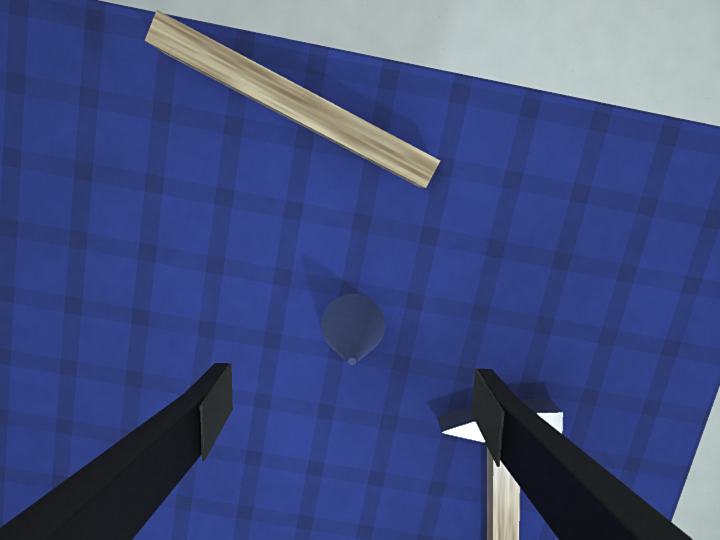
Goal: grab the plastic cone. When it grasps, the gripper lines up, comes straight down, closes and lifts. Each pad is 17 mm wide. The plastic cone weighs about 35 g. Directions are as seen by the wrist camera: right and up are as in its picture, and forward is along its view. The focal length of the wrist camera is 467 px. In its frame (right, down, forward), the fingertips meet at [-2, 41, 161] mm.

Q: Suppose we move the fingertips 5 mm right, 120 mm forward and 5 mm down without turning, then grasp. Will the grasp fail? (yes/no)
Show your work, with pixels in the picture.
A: Open fingertips: [295, 344] and [433, 347]
Their height above the table: 48 mm
Way in: clear.
The fingers overlap it by 18 mm from their tips.
Width at the pads: 15 mm
Once gripped, the pads press on it about 15° from head-on.
Weight: about 35 g
Center of mass: [353, 333], 1 mm horizontally from the middle of where it's gripped
The pads can hold that.
Answer: no
